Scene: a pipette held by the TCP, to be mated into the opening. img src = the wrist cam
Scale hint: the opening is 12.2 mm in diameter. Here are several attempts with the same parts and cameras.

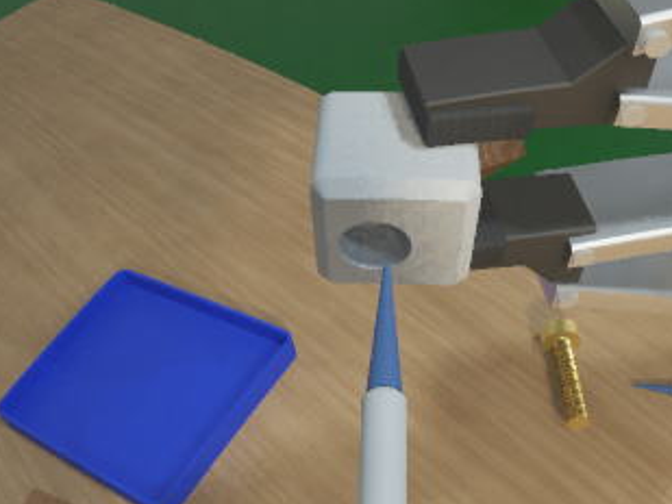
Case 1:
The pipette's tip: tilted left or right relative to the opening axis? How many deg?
0°
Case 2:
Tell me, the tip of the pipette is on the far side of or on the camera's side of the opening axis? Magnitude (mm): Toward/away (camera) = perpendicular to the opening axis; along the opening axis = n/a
4.2 mm to the camera's side
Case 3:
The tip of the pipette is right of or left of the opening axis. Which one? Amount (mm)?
2.0 mm right
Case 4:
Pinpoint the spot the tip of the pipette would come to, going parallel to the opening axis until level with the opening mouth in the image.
(387, 230)

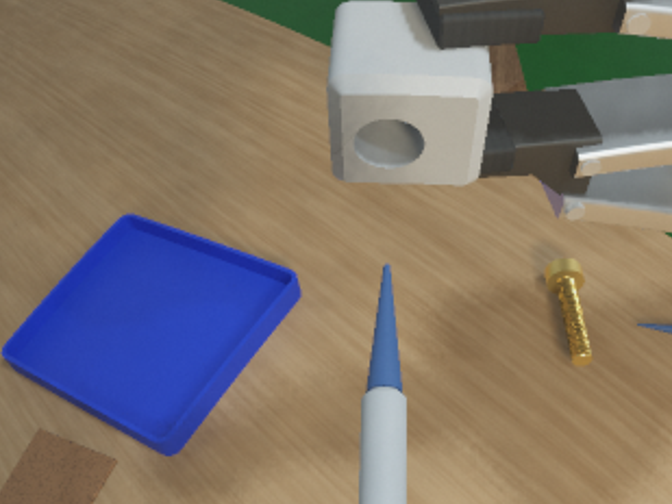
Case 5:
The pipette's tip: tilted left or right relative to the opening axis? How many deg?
0°
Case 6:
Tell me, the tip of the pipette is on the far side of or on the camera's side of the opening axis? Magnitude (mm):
2.6 mm to the far side
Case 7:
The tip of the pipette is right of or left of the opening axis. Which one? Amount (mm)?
0.1 mm right
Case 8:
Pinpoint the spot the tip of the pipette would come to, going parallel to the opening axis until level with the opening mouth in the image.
(389, 154)

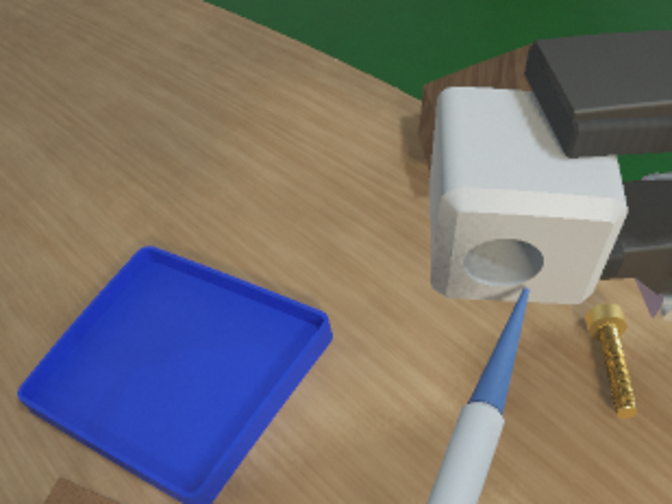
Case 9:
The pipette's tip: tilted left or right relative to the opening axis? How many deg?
19° right
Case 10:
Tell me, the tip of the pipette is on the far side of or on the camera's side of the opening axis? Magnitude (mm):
5.8 mm to the far side
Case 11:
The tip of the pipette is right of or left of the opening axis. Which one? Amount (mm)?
3.1 mm right
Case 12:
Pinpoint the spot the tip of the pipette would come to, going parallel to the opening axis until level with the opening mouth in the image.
(525, 283)

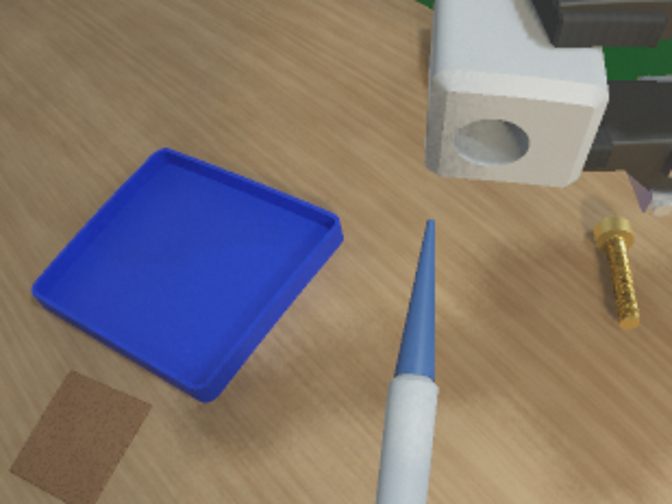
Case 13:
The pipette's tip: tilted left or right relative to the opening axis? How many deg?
4° right
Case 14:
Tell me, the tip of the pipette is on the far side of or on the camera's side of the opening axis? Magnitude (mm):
8.9 mm to the camera's side
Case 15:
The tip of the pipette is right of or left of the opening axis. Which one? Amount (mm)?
8.8 mm left
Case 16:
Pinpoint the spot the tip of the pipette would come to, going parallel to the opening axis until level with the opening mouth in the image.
(435, 105)

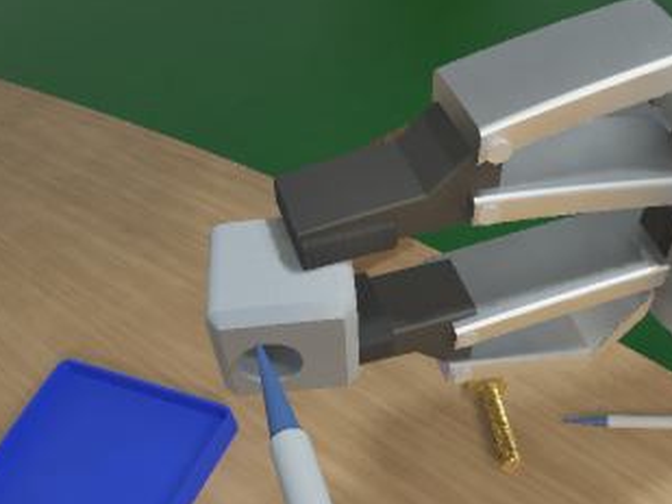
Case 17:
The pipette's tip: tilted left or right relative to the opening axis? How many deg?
11° left
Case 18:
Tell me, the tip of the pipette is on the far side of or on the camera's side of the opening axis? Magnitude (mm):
9.0 mm to the camera's side
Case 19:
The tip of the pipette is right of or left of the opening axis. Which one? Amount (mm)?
2.1 mm left
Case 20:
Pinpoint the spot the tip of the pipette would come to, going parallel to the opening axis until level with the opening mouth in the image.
(258, 334)

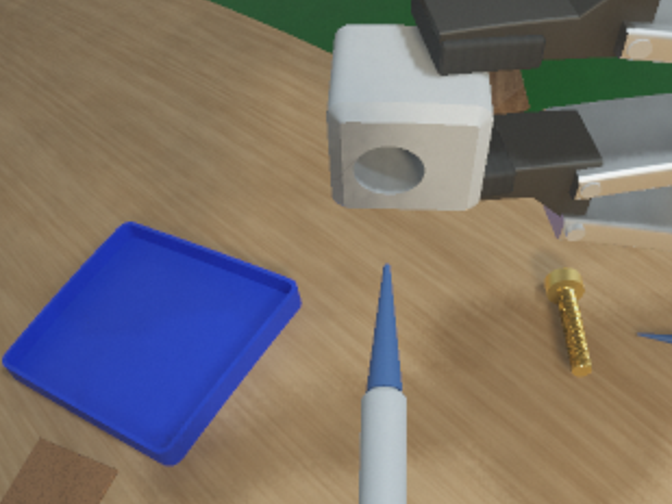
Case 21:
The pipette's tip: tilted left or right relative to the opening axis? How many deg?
0°
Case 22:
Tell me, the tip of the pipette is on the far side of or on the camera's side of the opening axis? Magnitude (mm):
0.0 mm
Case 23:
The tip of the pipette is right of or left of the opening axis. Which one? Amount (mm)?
0.0 mm
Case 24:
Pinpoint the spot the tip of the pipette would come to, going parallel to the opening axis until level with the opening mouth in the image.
(389, 171)

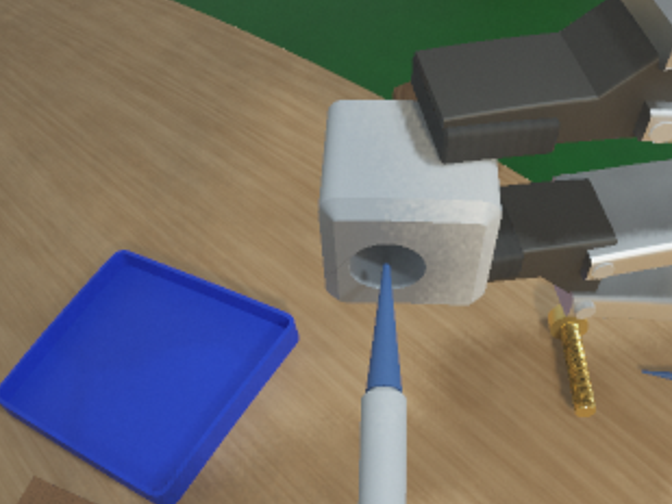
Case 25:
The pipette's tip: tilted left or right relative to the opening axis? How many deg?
0°
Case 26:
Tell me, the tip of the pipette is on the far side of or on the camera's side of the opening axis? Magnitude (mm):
0.7 mm to the camera's side
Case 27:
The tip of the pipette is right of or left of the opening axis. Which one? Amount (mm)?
0.1 mm left
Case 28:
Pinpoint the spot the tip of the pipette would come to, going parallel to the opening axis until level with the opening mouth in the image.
(386, 265)
